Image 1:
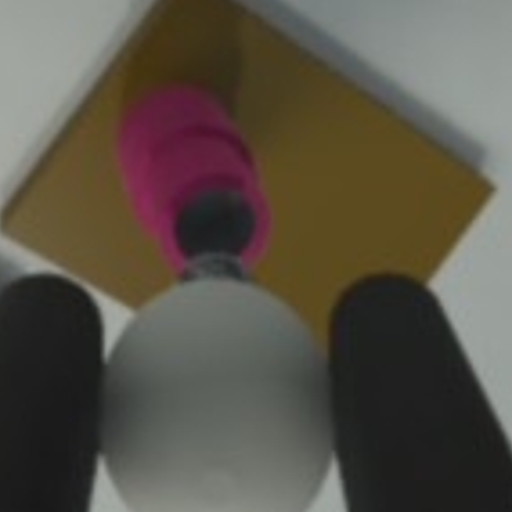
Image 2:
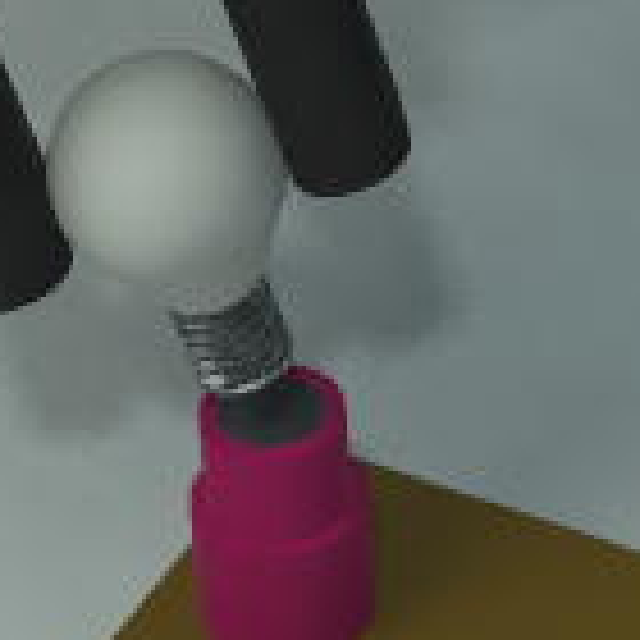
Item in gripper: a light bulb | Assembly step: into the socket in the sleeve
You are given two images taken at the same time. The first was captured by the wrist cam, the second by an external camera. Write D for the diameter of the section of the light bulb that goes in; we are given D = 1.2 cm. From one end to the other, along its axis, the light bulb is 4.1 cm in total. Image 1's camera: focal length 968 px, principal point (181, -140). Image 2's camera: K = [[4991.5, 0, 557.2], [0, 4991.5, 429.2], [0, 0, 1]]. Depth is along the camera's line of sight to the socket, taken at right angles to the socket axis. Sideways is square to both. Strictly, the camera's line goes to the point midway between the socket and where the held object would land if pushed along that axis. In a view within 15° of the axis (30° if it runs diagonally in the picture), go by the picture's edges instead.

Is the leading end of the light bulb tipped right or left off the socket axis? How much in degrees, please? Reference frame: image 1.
right, 10°
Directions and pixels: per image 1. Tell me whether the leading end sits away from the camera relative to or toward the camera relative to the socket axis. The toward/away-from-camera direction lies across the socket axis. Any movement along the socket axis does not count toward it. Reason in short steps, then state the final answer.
Image 1: leading end at (215, 292), socket at (215, 227)
Image 2: leading end at (246, 364), socket at (272, 410)
Let g be the gap along the axis, d the offset away from image 1's camera, and s the offset to the right in image 1
s ≈ -3.9 mm
In image 1 it looks 7.5 mm out along the axis: 0.53 g + 0.85 d + 0.02 s = 7.5
In image 2 it looks 5.4 mm out along the axis: 0.76 g - 0.58 d + 0.3 s = 5.4
Solving: g = 10.5 mm, d = 2.4 mm
So: away
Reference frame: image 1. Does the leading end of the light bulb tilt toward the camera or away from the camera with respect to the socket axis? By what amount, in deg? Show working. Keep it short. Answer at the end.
Leading end at (215, 292)
30 mm back along its center line: (216, 423)
If it were straight, that would be at (283, 450)
The difference has a component of 48.7 px toward the camera
At about 7.86 px/mm, that's 48.7 / 7.86 = 6.2 mm
Its tail end leans asin(6.2 / 30) = 12° that way, so its leading end points away from the camera
So: away, 12°
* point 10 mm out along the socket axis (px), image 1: (233, 263)
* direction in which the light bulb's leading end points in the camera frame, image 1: [0.03, -0.02, 1.00]
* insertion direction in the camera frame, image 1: [-0.21, -0.14, 0.97]
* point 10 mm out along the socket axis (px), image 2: (266, 344)
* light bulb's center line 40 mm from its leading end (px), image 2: (128, 77)
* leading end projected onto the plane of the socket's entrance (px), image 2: (253, 434)
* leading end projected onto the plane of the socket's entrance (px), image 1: (197, 252)
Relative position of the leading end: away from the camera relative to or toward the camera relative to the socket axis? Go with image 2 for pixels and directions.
toward
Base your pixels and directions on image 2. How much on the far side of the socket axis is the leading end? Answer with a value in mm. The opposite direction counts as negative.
-3.8
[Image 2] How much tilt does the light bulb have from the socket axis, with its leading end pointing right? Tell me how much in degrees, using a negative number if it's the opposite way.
+14
